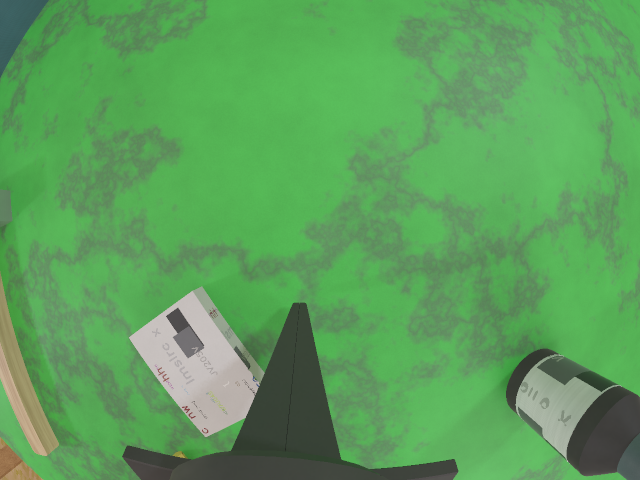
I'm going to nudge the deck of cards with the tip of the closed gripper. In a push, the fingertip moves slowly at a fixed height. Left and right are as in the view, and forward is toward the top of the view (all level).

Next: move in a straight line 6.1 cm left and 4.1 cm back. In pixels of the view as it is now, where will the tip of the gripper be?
[204, 364]

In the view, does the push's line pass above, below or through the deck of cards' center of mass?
Through it

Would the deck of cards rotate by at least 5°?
No.

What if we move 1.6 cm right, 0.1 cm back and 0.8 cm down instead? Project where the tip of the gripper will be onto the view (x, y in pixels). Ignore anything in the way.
[326, 304]

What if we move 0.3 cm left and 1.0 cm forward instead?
[295, 287]

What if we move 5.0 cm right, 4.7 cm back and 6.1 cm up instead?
[406, 432]

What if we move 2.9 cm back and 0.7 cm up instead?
[299, 356]

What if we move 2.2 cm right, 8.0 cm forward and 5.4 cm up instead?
[345, 139]
